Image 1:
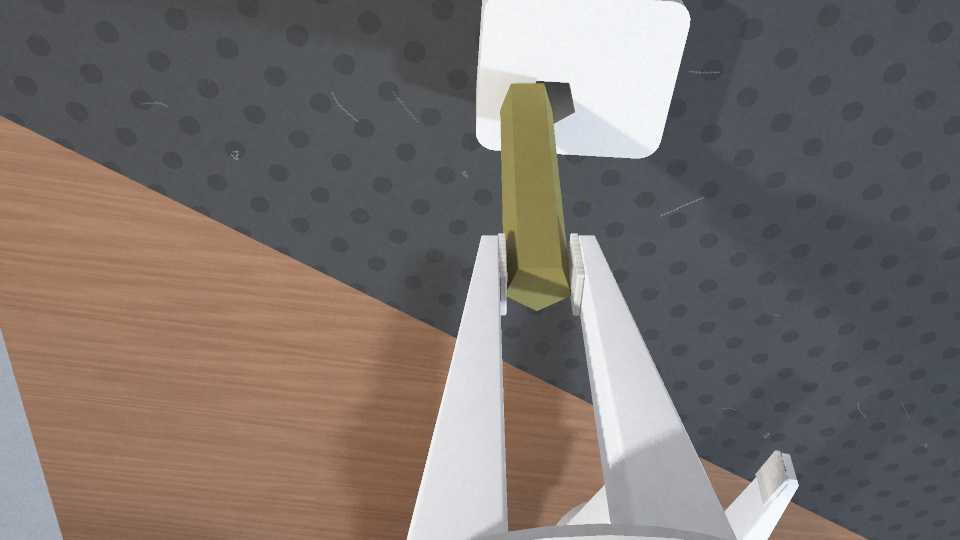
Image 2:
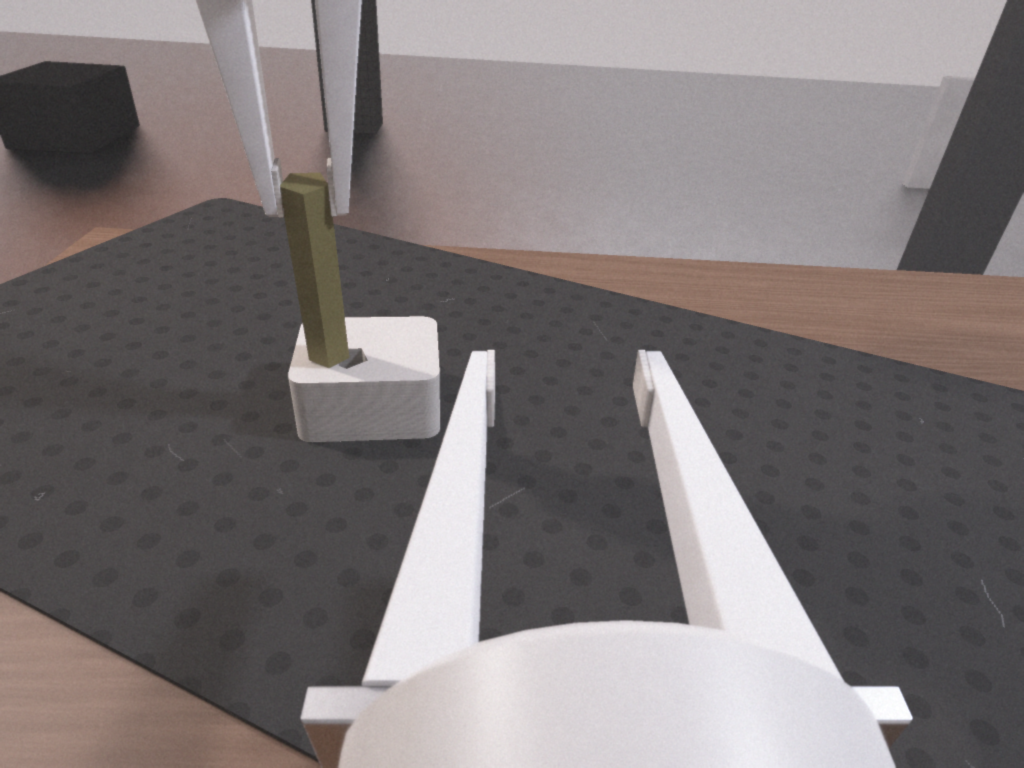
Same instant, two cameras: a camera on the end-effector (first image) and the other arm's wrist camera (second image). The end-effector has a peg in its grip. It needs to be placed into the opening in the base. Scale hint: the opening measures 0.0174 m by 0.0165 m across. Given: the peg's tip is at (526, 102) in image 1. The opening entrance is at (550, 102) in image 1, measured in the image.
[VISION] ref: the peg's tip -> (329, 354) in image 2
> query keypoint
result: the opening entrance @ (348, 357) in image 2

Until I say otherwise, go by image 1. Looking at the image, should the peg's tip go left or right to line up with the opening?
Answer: Right
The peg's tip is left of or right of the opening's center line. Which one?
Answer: Left
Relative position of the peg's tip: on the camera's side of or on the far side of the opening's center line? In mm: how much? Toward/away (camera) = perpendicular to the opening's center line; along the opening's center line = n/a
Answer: Camera's side, 2.1 mm
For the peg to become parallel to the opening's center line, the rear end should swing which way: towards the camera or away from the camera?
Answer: Towards
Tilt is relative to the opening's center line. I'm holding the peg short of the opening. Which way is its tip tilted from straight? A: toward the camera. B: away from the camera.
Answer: A
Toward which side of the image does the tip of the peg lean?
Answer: Right
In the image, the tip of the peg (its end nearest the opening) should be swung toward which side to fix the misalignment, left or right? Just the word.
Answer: left
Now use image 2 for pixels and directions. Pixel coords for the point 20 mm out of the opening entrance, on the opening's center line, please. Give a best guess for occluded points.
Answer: (344, 317)
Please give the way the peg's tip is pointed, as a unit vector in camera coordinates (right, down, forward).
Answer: [-0.07, 0.73, 0.68]
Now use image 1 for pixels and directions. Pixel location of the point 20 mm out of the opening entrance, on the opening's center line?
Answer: (555, 132)
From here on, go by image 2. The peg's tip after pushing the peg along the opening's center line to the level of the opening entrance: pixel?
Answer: (329, 357)
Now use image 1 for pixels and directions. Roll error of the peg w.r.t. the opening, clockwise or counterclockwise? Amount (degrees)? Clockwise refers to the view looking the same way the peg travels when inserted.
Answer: Counterclockwise, 4°
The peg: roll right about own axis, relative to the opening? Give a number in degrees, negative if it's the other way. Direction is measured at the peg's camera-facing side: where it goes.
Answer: -4
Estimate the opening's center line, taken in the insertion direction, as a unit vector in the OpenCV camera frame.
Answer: [0.00, -0.63, 0.78]
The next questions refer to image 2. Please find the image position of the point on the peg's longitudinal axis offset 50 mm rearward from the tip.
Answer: (315, 256)
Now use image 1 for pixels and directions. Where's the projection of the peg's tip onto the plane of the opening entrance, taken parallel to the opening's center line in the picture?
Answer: (526, 100)
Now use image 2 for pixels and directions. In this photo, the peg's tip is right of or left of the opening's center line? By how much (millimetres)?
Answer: Left, 7.8 mm
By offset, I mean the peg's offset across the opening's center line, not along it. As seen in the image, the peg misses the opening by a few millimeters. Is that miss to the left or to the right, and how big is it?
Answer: To the left, 7.8 mm
